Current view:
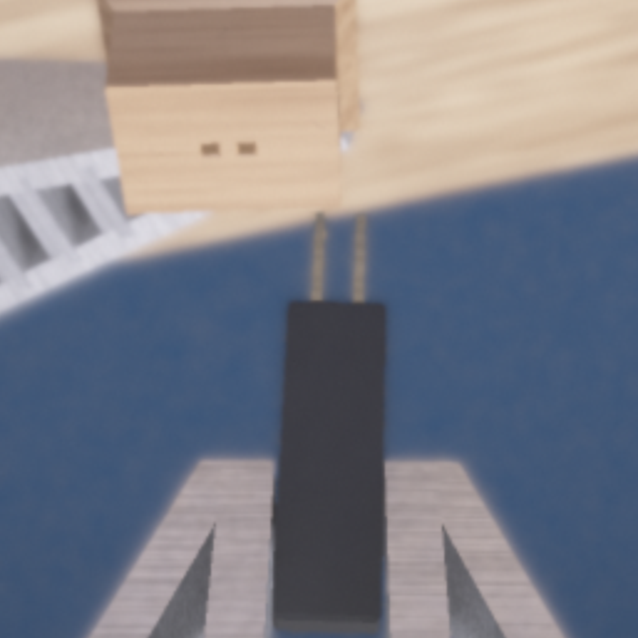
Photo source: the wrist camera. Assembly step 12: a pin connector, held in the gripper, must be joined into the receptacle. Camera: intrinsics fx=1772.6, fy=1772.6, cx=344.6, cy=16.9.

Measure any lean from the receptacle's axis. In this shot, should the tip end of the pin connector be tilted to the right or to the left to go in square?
It should be tilted to the left.
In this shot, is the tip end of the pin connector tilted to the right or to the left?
It's tilted to the right.
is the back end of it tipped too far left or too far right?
left
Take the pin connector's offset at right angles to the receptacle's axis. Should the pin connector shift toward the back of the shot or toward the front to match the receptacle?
Toward the back
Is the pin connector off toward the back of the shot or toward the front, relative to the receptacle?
Toward the front
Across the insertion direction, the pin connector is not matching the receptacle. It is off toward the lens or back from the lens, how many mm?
Toward the lens, 5.4 mm.
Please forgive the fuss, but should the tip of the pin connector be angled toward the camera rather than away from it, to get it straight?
No
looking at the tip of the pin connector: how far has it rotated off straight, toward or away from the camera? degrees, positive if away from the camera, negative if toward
-16°
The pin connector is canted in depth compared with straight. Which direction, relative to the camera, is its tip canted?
Toward the camera
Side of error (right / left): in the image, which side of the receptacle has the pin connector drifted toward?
Right
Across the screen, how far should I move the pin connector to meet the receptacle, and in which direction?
7.5 mm to the left
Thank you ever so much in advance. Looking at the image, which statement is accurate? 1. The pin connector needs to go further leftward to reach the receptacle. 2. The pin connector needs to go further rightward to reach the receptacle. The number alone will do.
1
